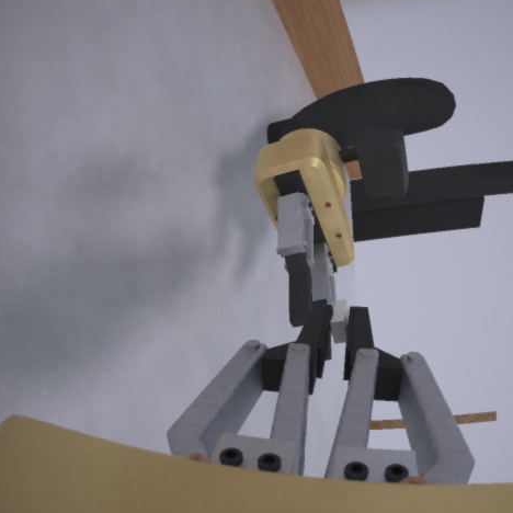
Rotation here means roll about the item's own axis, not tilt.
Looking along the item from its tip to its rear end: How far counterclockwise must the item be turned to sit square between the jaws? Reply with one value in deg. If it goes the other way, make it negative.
+13

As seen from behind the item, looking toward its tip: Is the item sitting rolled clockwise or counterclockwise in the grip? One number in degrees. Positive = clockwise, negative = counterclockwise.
-13
